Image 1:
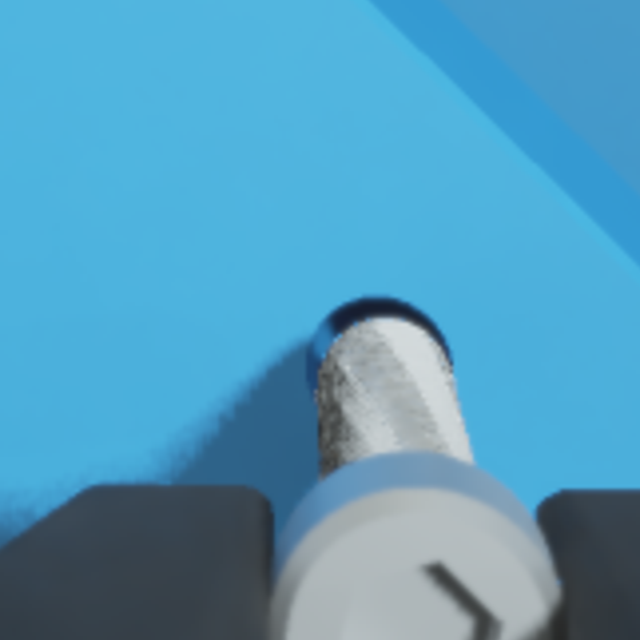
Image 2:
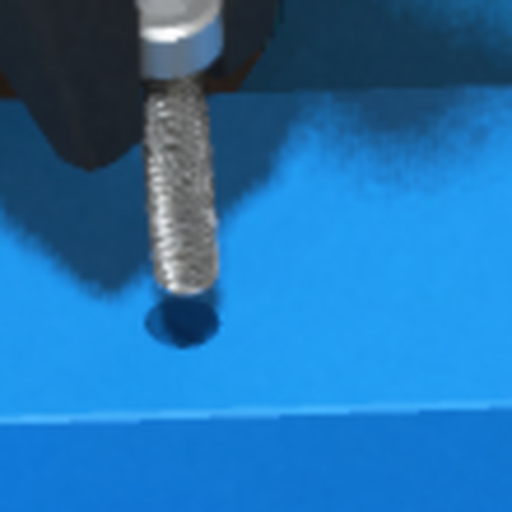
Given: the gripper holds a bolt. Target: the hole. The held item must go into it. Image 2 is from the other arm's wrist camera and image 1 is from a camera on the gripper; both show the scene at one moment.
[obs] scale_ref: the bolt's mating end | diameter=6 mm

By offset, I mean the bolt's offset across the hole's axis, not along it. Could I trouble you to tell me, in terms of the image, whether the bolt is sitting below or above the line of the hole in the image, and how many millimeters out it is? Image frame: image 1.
Above, 1.1 mm
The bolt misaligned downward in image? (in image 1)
No
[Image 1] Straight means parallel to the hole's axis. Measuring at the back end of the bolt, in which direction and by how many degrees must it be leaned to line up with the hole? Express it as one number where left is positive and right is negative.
+6°
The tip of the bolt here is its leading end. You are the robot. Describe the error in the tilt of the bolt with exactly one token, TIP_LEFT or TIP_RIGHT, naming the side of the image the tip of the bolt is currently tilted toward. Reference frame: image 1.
TIP_LEFT
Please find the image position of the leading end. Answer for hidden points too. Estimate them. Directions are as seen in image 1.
(385, 384)
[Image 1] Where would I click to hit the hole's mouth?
(379, 369)
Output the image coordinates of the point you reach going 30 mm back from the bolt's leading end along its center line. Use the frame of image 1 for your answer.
(416, 627)
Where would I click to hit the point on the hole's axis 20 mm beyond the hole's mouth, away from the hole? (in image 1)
(342, 502)
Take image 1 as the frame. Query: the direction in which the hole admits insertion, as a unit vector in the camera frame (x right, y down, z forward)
[0.14, 0.02, 0.99]
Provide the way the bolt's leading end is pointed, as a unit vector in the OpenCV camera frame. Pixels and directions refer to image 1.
[0.04, 0.02, 1.00]
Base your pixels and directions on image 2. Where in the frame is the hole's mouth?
(182, 322)
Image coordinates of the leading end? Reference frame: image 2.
(186, 273)
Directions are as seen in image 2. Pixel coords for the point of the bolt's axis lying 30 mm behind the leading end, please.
(165, 12)
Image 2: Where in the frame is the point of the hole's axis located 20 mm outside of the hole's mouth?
(183, 146)
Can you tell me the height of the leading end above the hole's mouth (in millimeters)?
6.9 mm
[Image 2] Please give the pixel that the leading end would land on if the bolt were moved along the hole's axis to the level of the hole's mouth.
(186, 332)
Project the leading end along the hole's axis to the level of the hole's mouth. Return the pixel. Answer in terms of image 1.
(395, 345)
